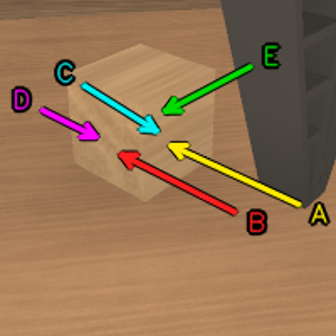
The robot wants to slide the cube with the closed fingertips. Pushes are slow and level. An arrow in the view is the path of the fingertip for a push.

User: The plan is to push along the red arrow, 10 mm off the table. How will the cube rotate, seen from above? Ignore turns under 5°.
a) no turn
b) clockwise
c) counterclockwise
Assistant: b
